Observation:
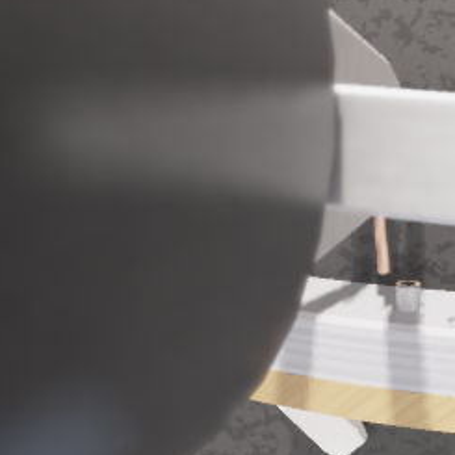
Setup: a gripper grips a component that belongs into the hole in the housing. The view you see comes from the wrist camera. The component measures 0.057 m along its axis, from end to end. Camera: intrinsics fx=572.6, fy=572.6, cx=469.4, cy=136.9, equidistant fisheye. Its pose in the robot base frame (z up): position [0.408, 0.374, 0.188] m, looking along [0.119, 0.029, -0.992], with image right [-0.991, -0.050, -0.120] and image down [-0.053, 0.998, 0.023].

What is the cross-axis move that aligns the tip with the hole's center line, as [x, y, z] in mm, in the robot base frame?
[-6.0, -0.1, -4.9]
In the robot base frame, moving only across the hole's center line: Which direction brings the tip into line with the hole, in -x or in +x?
-x
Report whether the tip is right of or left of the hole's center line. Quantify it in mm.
left, 7 mm
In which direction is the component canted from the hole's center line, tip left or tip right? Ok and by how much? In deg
right, 7°
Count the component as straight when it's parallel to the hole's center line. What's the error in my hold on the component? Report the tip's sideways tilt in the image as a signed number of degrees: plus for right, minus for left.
7°
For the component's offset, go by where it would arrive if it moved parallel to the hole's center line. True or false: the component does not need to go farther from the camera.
False
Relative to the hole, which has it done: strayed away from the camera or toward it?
toward
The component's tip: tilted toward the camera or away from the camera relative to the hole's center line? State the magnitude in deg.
Can't tell exactly from this view: probably between 10° toward and 19° away. A closer look or another angle would help.
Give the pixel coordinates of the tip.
(385, 273)
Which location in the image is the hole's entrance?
(408, 283)
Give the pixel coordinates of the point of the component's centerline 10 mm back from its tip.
(381, 240)
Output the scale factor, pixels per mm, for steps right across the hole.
3.3
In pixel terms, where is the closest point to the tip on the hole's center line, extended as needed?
(408, 271)
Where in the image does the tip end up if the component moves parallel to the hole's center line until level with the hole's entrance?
(384, 286)
